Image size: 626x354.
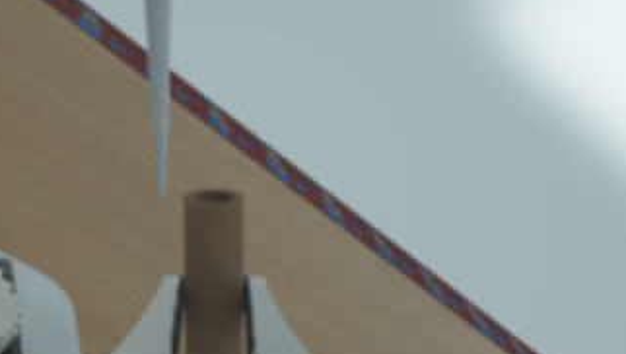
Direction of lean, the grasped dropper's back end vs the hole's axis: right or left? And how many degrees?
0 degrees
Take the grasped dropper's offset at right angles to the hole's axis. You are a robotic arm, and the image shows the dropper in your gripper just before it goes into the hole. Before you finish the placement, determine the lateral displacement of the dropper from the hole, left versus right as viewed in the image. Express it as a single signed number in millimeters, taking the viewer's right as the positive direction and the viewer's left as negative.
-9.4 mm
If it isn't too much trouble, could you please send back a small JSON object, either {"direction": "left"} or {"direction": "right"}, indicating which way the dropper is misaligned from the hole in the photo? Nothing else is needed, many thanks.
{"direction": "left"}
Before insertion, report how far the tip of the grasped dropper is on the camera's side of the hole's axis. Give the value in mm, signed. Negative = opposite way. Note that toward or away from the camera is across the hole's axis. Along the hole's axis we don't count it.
-1.3
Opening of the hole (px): (213, 197)
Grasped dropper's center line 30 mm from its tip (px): (158, 29)
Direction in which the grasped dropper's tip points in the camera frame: [0.00, 0.95, 0.31]
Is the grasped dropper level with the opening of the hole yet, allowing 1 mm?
Yes
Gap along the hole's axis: 0.1 mm
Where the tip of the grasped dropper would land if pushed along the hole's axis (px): (161, 195)
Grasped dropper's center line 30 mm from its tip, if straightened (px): (158, 29)
